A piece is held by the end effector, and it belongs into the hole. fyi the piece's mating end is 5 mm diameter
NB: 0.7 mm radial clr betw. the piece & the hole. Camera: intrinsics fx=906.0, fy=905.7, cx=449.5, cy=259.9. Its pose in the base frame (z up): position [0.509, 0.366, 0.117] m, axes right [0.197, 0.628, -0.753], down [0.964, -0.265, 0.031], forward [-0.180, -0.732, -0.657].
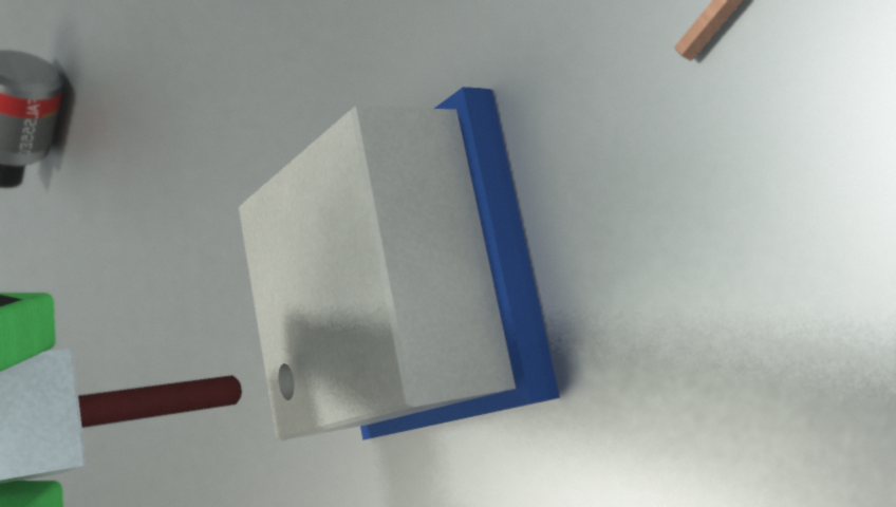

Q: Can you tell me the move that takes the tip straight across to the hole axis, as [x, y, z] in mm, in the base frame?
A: [-0.1, -0.1, 0.0]
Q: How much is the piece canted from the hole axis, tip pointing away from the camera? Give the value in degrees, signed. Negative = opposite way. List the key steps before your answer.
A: If it were straight, the piece would be seen about 69° from end-on
It's seen about 69° from end-on
Its rear end leans 69 - 69 = 0°
Answer: 0
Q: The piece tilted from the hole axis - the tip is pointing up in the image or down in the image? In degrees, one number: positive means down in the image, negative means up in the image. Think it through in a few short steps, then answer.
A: Tip at [237, 389]
30 mm back along its center line: [47, 416]
If it were straight, that would be at [48, 417]
The difference has a component of 1.3 px up in the image
At about 6.69 px/mm, that's 1.3 / 6.69 = 0.2 mm
Its rear end leans asin(0.2 / 30) = 0° that way
Answer: 0
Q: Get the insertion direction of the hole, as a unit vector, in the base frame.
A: [0.00, 0.11, -0.99]
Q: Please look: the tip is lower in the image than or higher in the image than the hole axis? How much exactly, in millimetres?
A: 0.0 mm
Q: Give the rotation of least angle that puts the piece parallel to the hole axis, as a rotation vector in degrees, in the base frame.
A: [0, 0, 0]
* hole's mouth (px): [286, 381]
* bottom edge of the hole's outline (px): [288, 400]
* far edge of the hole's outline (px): [278, 382]
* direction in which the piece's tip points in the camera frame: [0.82, -0.05, 0.57]
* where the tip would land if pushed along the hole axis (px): [286, 382]
